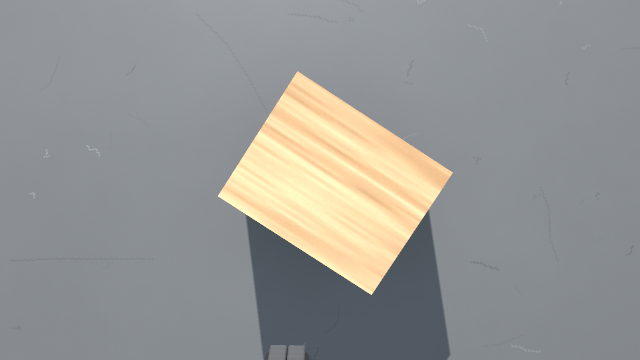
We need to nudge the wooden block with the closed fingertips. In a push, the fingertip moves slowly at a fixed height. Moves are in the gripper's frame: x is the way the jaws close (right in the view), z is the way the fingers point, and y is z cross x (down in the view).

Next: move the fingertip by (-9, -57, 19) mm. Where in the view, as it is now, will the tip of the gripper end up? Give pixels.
(261, 167)

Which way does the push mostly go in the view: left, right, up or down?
up

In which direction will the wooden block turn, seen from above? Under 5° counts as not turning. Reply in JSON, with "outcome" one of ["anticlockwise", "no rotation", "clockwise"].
{"outcome": "clockwise"}
